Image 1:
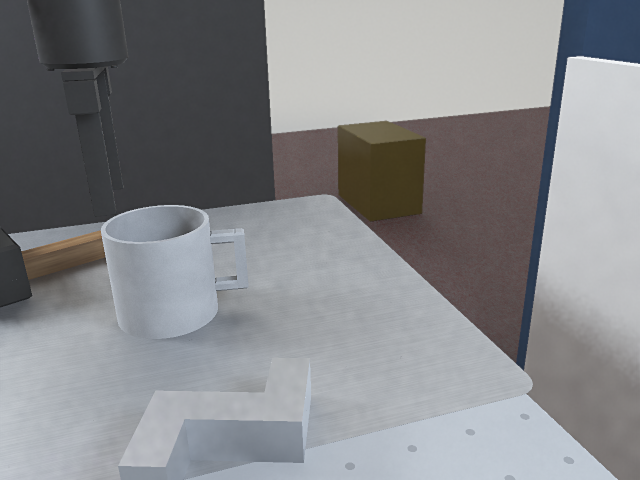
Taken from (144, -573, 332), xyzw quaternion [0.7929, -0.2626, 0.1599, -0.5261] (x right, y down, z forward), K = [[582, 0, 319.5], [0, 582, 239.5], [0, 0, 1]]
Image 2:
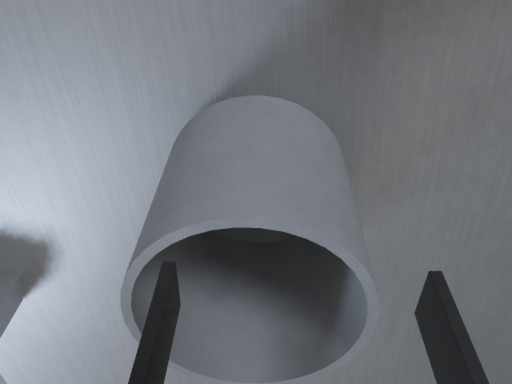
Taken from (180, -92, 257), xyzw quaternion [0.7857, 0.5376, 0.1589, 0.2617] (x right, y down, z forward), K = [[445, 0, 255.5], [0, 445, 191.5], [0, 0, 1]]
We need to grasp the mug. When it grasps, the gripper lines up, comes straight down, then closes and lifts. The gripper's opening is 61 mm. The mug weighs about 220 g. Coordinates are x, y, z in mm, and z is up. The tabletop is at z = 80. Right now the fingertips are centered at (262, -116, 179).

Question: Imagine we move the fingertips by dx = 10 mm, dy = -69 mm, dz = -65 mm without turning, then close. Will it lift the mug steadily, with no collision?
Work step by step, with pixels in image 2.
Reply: Open fingertips: (71, 220) and (216, 225)
Their height above the table: 34 mm
Way in: clear.
The fingers overlap it by 48 mm from their tips.
Width at the pads: 4 mm
Once gripped, the pads press on it head-on.
Weight: about 220 g
Center of mass: (252, 234), 40 mm horizontally from the middle of where it's gripped
The pads can hold that.
Answer: Yes.
